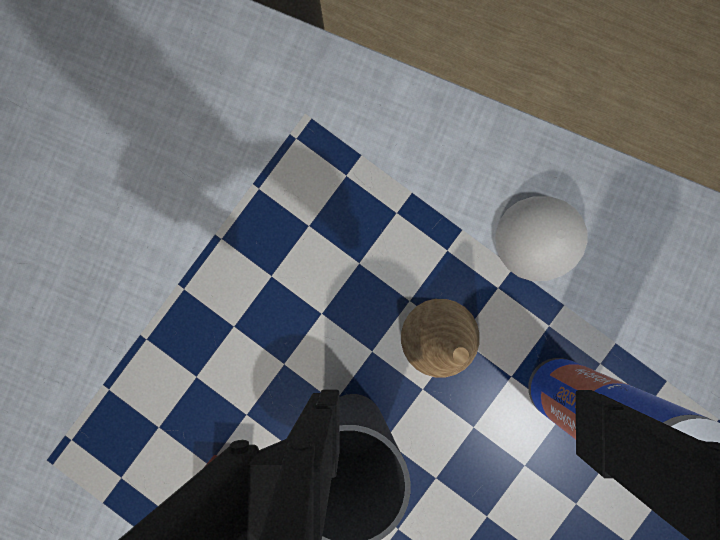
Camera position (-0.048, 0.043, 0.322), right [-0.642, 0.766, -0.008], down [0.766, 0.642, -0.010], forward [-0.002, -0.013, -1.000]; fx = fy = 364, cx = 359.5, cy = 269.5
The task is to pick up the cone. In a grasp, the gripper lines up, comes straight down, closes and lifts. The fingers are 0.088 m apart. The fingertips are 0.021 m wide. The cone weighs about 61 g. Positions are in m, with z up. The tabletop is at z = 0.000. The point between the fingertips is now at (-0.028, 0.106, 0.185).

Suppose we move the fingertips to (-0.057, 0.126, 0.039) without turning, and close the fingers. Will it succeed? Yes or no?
Yes
